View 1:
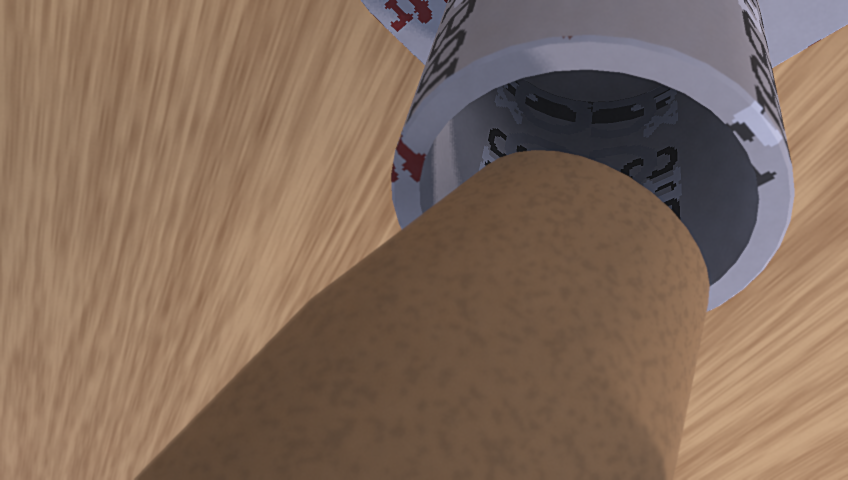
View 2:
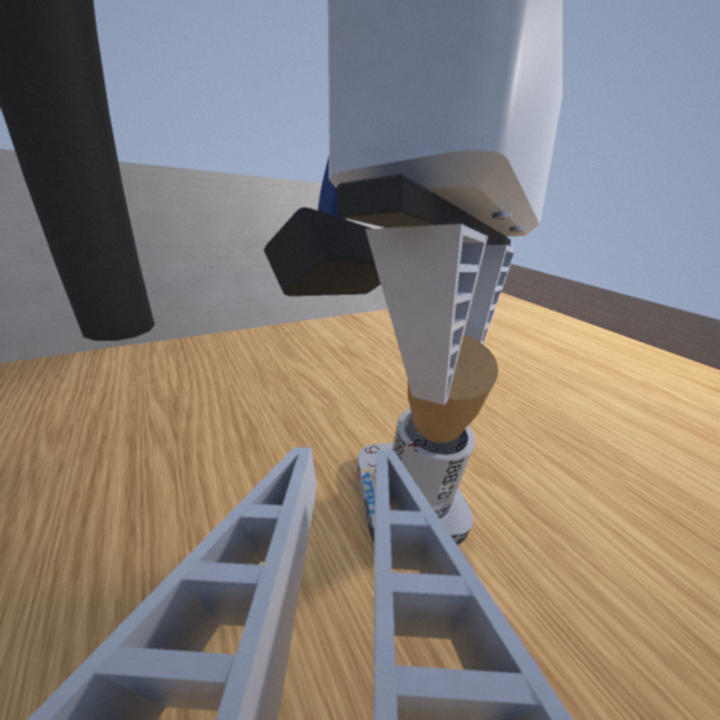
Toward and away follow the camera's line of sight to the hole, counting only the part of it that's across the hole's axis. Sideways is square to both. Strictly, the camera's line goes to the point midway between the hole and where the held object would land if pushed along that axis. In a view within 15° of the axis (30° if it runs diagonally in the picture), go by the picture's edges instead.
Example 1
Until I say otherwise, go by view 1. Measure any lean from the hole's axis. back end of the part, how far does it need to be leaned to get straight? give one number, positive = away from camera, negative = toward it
-2°
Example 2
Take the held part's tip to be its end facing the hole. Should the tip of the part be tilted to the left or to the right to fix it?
The tip should be tilted to the left.
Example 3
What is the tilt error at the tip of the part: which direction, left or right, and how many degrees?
Right, 21°
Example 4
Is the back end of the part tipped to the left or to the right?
left
